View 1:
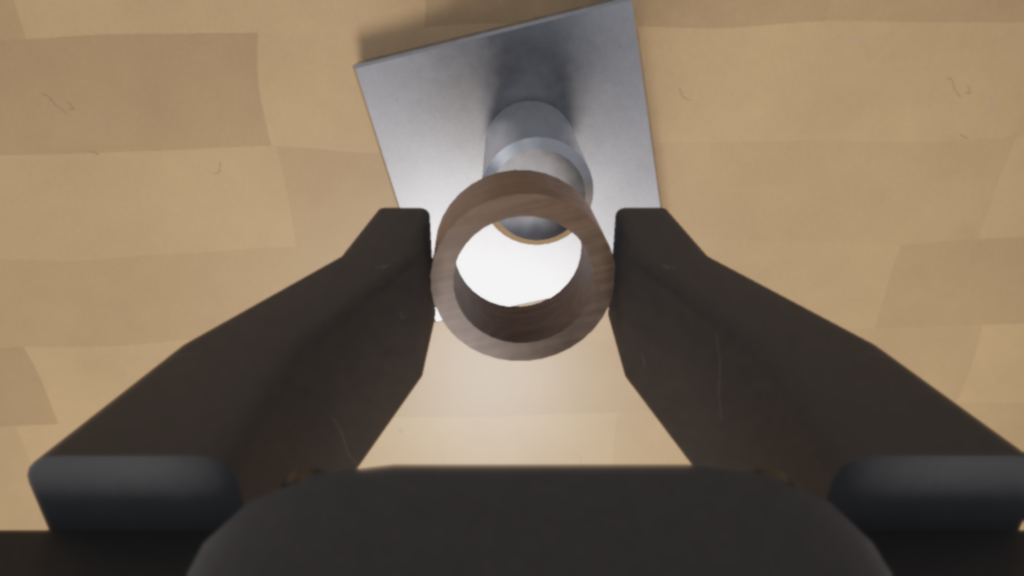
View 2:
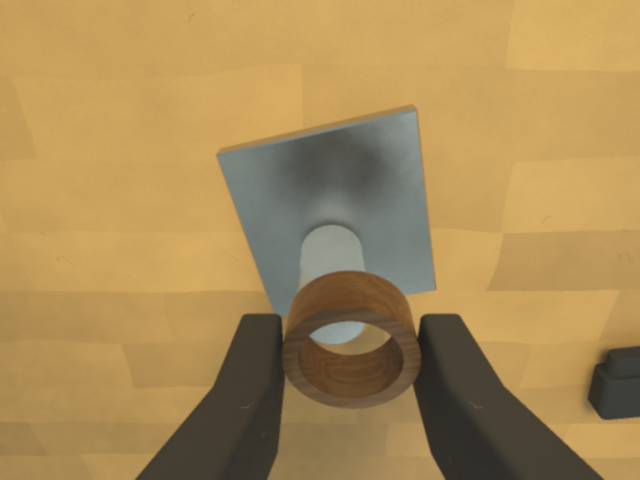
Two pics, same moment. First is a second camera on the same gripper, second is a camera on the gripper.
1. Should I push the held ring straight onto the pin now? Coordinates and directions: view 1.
Not yet. Tilt the held ring's rear end 2° left, pivoting on its leading end. Shift the held ring 5 mm right and 8 mm toward the camera. Then guide it straight on.
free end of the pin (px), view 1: (537, 196)
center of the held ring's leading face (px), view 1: (518, 250)
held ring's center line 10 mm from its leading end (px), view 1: (521, 270)
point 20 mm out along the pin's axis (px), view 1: (543, 231)
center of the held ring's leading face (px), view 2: (349, 320)
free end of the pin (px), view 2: (333, 319)
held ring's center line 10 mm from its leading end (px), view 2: (350, 347)
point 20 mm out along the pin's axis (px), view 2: (334, 369)
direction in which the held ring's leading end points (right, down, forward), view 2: [0.06, -0.48, 0.87]
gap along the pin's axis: 10 mm
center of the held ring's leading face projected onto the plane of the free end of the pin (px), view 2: (347, 298)
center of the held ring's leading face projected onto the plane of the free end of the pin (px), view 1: (517, 232)
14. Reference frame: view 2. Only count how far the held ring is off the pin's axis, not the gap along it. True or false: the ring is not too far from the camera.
True
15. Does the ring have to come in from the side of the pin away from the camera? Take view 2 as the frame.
No
